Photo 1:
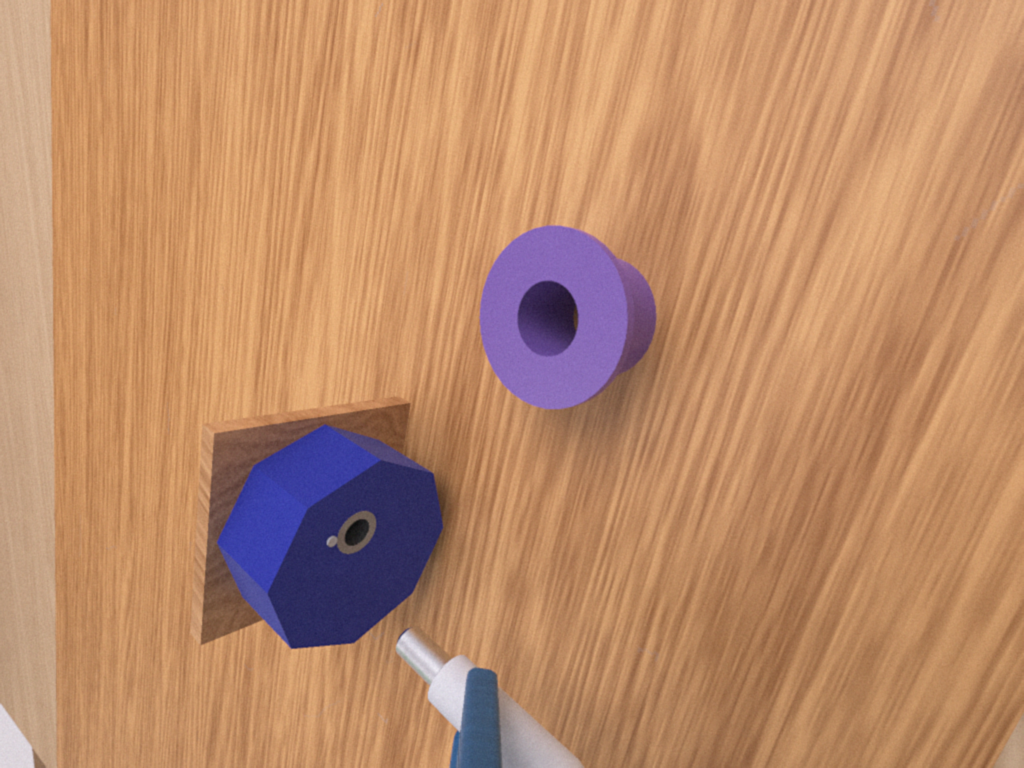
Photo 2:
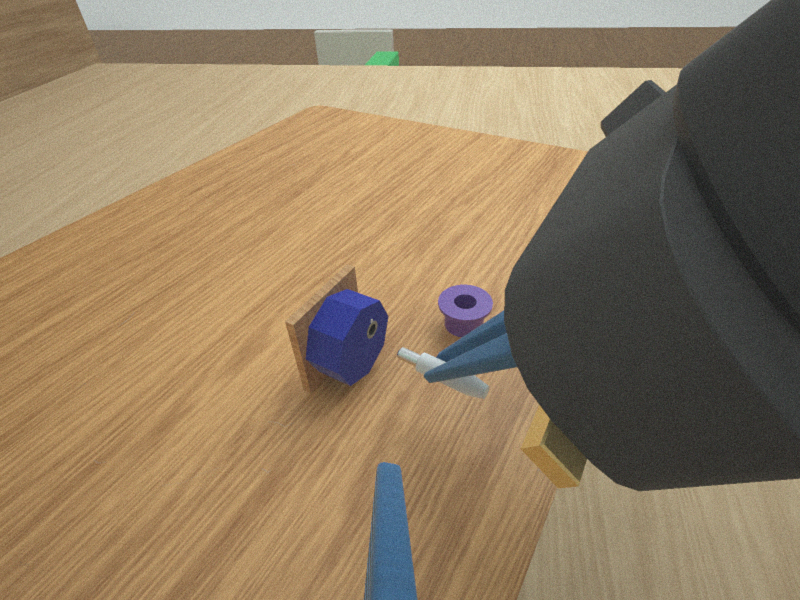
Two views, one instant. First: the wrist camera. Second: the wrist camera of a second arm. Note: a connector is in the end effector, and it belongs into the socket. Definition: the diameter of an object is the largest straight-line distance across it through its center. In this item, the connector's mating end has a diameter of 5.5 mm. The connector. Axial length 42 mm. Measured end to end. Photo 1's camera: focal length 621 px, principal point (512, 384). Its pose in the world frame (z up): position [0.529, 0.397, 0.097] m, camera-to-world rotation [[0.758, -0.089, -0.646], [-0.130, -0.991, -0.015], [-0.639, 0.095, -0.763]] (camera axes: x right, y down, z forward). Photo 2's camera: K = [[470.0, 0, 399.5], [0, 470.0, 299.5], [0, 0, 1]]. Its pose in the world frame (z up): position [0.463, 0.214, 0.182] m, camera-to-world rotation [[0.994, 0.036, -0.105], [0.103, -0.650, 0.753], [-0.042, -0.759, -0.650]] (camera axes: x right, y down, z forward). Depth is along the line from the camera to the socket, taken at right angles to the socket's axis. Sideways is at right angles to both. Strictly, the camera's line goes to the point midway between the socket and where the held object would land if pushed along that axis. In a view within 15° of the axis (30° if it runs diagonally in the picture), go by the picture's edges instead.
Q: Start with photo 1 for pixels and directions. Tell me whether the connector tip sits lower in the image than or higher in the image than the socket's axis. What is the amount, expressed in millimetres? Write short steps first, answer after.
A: Tip at (405, 637), socket at (357, 532)
Gap along the axis ≈ 20.4 mm
Pushed straight in, it lands at (337, 577)
Its miss has a component of 47.6 px toward the bottom of the picture
Scale that way ≈ 5.55 px/mm
Offset = 47.6 / 5.55 = 8.6 mm
Final answer: 8.6 mm lower
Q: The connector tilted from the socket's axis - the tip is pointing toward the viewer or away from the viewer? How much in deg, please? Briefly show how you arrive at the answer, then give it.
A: Tip at (405, 637)
20 mm back along its center line: (487, 716)
If it were straight, that would be at (488, 709)
The difference has a component of 2.6 px away from the viewer
At about 2.59 px/mm, that's 2.6 / 2.59 = 1.0 mm
Its back end leans asin(1.0 / 20) = 3° that way, so its tip points toward the viewer
Final answer: 3° toward
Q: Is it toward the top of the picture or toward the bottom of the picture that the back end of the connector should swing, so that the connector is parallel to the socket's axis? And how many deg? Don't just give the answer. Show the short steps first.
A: Tip at (405, 637)
20 mm back along its center line: (487, 716)
If it were straight, that would be at (488, 709)
The difference has a component of 6.4 px toward the bottom of the picture
At about 7.04 px/mm, that's 6.4 / 7.04 = 0.9 mm
Its back end leans asin(0.9 / 20) = 3° that way, so its tip points toward the top of the picture
Final answer: 3° up
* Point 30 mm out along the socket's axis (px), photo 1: (466, 616)
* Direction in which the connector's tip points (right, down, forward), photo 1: [-0.73, -0.39, 0.56]
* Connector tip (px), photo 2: (399, 352)
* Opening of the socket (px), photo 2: (372, 329)
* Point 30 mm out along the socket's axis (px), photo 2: (428, 351)
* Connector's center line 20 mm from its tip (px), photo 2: (439, 370)
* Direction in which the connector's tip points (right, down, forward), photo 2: [-0.83, -0.34, 0.45]
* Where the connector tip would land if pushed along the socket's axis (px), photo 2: (361, 336)
